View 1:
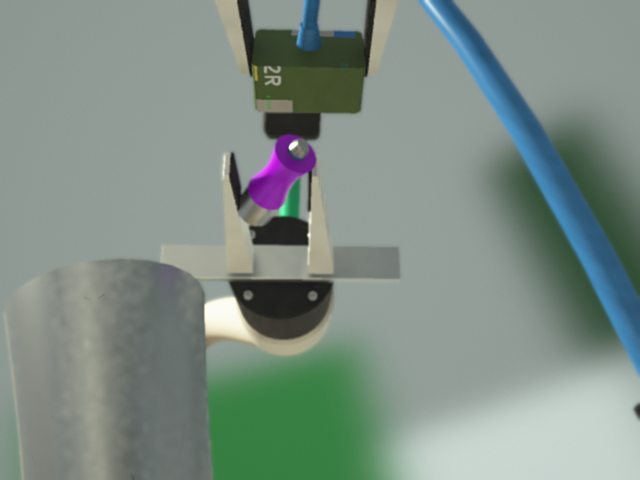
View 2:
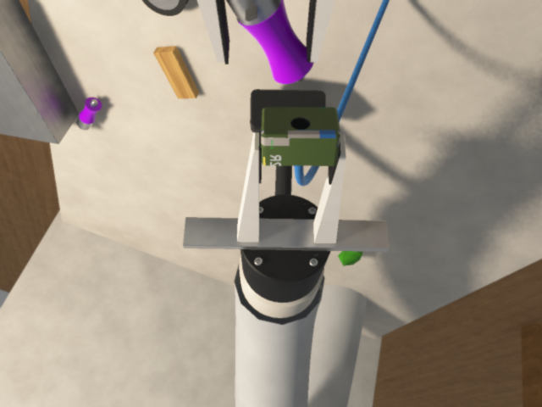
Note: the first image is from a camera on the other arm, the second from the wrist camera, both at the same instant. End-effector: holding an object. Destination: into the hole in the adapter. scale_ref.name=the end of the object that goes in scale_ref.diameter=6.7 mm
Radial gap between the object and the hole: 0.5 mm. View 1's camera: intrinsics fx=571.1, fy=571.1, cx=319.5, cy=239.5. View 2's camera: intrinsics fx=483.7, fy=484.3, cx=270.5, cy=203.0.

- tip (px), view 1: (303, 143)
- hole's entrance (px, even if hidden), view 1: (308, 91)
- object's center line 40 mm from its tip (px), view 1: (260, 201)
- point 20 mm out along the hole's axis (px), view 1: (307, 142)
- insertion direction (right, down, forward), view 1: [0.03, -0.65, -0.76]
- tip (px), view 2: (299, 77)
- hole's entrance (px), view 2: (300, 123)
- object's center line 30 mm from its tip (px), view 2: (263, 13)
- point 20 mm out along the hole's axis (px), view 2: (302, 80)
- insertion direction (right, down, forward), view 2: [0.00, 0.67, 0.74]
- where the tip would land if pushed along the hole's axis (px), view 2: (297, 128)
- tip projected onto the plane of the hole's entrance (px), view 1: (303, 84)

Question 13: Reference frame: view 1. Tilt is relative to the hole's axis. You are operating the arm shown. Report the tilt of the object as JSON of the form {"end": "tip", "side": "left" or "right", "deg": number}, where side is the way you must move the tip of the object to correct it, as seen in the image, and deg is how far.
{"end": "tip", "side": "left", "deg": 24.9}

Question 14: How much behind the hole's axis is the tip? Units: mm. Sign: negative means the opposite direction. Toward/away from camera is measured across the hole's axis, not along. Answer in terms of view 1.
3.5

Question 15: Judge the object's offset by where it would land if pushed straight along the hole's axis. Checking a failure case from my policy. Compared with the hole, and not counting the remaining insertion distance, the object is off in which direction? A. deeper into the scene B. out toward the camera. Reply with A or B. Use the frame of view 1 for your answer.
A

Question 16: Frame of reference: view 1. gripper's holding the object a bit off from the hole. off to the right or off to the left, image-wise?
to the left

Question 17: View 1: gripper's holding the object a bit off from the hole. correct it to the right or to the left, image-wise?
to the right

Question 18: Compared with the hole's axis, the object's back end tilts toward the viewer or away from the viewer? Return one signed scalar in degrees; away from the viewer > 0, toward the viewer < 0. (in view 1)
11.1

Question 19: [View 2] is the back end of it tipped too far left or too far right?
left

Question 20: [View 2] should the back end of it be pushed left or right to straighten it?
right
